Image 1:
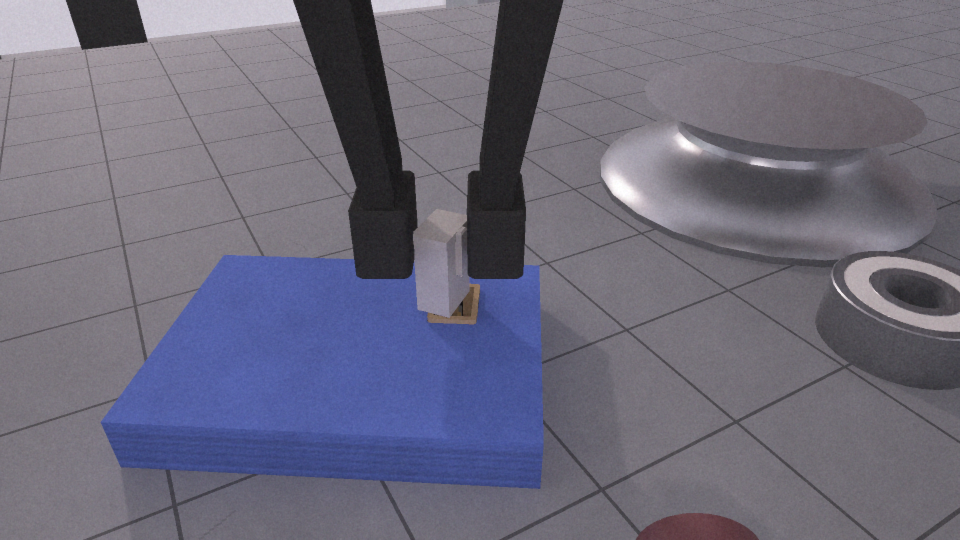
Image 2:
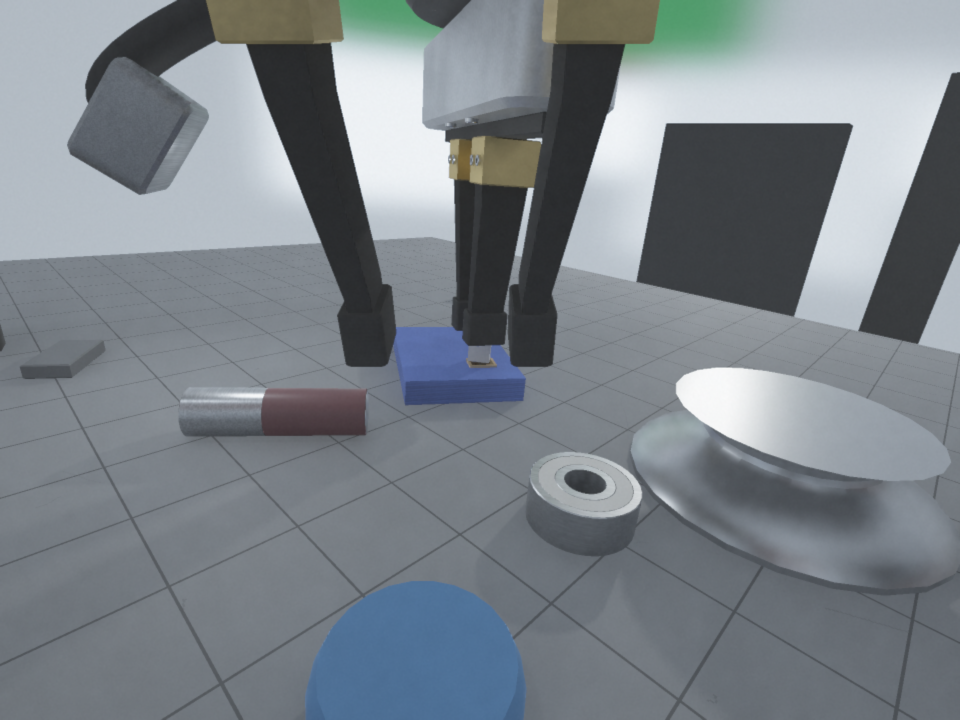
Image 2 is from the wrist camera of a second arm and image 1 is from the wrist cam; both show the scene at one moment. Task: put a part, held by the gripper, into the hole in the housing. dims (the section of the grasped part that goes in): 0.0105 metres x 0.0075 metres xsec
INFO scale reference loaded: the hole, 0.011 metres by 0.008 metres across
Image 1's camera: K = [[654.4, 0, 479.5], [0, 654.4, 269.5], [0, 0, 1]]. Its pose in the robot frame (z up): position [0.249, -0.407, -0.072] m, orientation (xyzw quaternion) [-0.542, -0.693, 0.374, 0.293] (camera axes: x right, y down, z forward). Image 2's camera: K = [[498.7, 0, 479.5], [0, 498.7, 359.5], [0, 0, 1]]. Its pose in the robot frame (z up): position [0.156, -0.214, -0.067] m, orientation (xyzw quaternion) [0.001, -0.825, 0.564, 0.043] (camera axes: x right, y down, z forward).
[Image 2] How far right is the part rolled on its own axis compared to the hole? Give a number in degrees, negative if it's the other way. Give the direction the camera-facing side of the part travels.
-19
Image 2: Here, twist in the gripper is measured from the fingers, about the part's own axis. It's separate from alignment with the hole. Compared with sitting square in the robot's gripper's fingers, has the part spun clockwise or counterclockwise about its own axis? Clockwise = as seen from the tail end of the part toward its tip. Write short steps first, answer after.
Across its tip, its midline runs from (468, 358) to (489, 360)
Square in the fingers, that would run from (468, 360) to (489, 359)
So it's rolled about 23° clockwise
=> Clockwise
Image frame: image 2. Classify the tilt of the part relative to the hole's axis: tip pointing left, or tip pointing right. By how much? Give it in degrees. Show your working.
Tip at (479, 359)
10 mm back along its center line: (480, 340)
If it were straight, that would be at (480, 340)
The difference has a component of 0.0 px left
At about 2.06 px/mm, that's 0.0 / 2.06 = 0.0 mm
Its tail end leans asin(0.0 / 10) = 0° that way
=> 0°
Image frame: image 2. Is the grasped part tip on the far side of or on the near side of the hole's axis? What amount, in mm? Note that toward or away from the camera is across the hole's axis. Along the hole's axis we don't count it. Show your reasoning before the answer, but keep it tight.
Image 2: tip at (479, 359), hole at (481, 361)
Image 1: tip at (444, 301), hole at (454, 300)
Let g be the gap along the axis, d the offset away from image 2's camera, and s the offset to the right in image 2
s ≈ -1.2 mm
In image 2 it looks 0.9 mm out along the axis: 0.93 g + 0.36 d = 0.9
In image 1 it looks -2.3 mm across the axis (right is positive): -0.93 d + 0.36 s = -2.3
Solving: g = 0.2 mm, d = 2.0 mm
=> Far side, 2.0 mm
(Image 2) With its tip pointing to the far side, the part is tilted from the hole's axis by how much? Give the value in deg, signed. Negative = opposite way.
0
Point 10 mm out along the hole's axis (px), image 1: (453, 262)
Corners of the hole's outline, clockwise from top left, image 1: (439, 285), (474, 286), (470, 316), (433, 315)
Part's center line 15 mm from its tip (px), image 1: (441, 242)
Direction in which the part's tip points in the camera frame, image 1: [0.00, 0.84, 0.55]
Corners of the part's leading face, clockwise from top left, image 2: (469, 356), (490, 358), (488, 363), (467, 361)
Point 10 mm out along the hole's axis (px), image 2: (482, 342)
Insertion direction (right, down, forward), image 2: [-0.07, 0.93, 0.36]
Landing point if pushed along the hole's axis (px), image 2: (479, 360)
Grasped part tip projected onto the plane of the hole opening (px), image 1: (444, 301)
